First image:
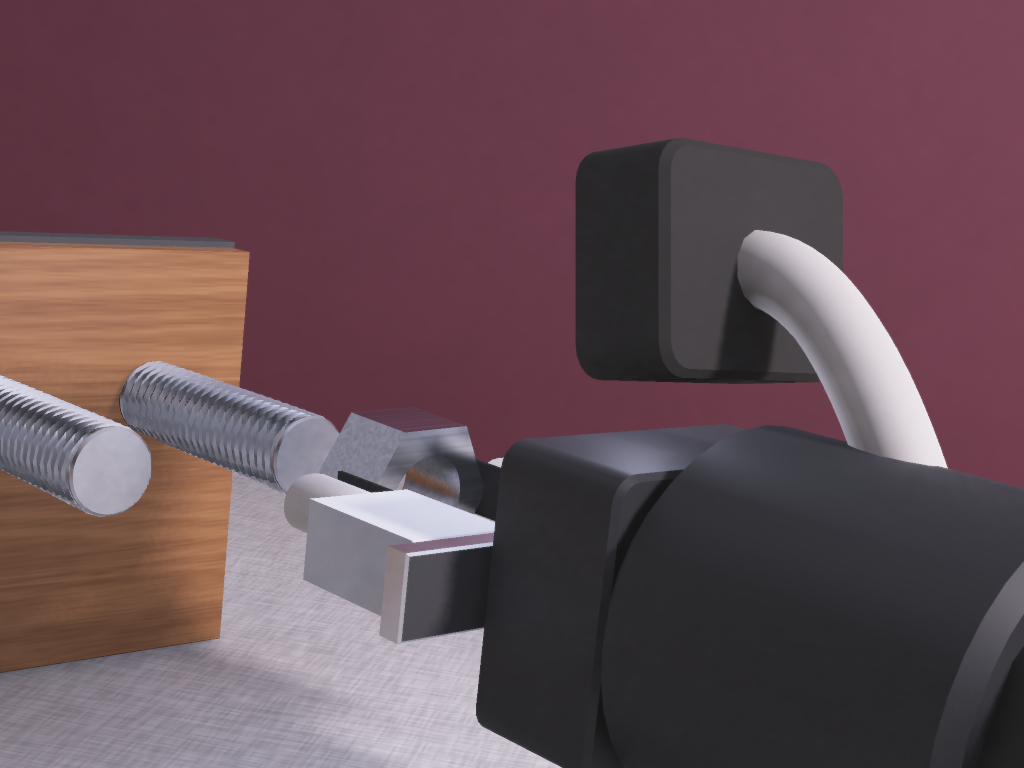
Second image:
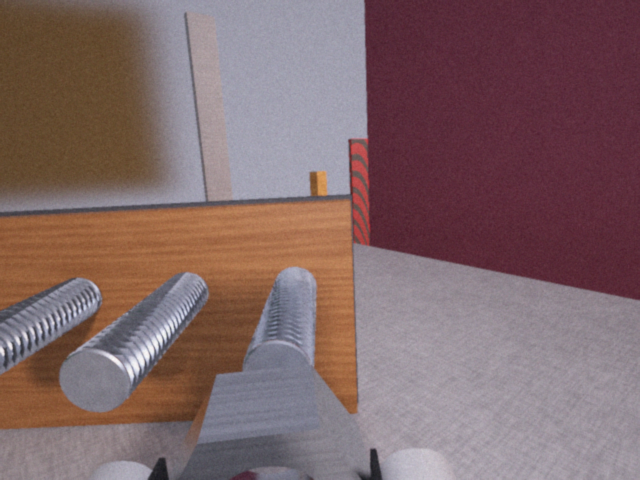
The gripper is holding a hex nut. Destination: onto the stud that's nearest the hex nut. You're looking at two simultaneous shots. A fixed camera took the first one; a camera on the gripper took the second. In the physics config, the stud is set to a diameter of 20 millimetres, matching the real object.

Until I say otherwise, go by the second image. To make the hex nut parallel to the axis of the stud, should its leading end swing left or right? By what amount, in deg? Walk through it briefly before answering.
Leading end at (271, 435)
10 mm back along its center line: (269, 478)
If it were straight, that would be at (264, 475)
The difference has a component of 6.1 px right
At about 5.49 px/mm, that's 6.1 / 5.49 = 1.1 mm
Its rear end leans asin(1.1 / 10) = 6° that way, so its leading end points left
Answer: 6° right
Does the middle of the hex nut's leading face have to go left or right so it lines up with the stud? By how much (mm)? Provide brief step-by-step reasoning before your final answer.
Leading end at (271, 435), stud at (277, 374)
Gap along the axis ≈ 22.1 mm
Pushed straight on, it lands at (282, 374)
Its miss has a component of 4.7 px right
Scale that way ≈ 3.7 px/mm
Offset = 4.7 / 3.7 = 1.3 mm
Answer: 1.3 mm left
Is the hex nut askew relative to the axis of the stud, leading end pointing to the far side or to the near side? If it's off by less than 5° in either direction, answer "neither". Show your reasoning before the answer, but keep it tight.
If it were straight, the hex nut would be seen about 41° from end-on
It's seen about 43° from end-on
Its rear end leans 43 - 41 = 2° to the far side, so its leading end points to the near side
Answer: neither
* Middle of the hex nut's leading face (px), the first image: (372, 479)
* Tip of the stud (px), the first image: (309, 457)
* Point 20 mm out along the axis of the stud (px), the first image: (362, 477)
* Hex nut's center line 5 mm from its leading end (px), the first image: (388, 485)
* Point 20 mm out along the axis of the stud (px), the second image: (266, 427)
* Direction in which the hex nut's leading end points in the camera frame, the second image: [-0.10, -0.26, 0.96]
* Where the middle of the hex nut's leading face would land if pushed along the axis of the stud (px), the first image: (314, 457)
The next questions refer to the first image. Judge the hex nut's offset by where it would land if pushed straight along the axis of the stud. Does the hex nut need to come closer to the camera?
Yes.
